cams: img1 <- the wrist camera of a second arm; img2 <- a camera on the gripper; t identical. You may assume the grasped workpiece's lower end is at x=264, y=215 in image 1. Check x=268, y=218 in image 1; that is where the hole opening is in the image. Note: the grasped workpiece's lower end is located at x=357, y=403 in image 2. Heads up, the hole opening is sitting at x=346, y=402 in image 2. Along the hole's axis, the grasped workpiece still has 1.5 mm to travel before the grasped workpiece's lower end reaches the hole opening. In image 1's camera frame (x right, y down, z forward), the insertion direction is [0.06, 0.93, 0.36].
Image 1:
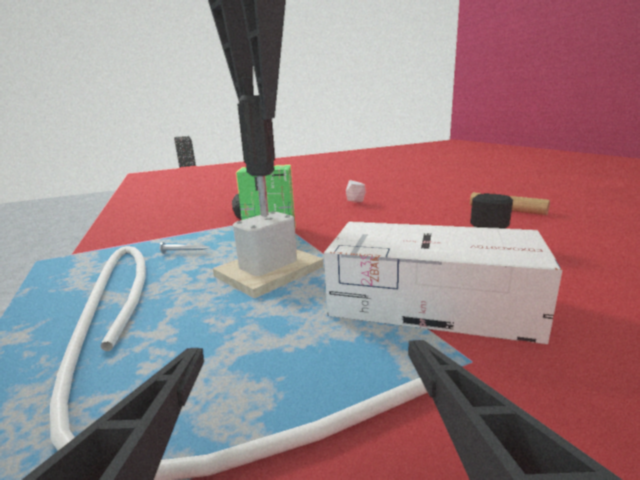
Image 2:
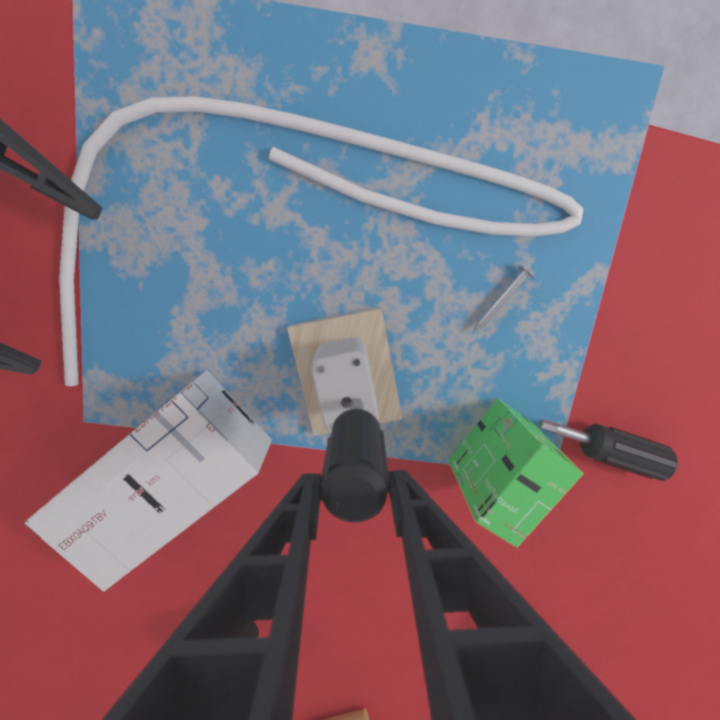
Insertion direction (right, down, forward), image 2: [-0.01, -0.25, 0.97]
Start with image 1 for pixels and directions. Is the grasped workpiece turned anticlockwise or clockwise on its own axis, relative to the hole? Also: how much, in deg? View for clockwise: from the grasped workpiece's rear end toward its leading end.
Clockwise, 10.1°
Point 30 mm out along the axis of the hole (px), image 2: x=345, y=425
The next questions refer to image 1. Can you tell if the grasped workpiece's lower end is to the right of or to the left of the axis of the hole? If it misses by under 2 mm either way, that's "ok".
Left
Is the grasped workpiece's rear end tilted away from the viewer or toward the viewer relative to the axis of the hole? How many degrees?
Toward, 0.9°
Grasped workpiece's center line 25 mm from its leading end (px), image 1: x=261, y=184
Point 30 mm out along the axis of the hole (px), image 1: x=264, y=181
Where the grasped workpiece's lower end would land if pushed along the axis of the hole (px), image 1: x=265, y=217
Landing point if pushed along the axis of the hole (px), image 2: x=357, y=402
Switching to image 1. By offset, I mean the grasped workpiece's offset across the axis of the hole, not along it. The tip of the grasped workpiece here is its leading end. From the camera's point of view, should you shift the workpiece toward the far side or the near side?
The near side
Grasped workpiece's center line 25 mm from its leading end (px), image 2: x=356, y=421
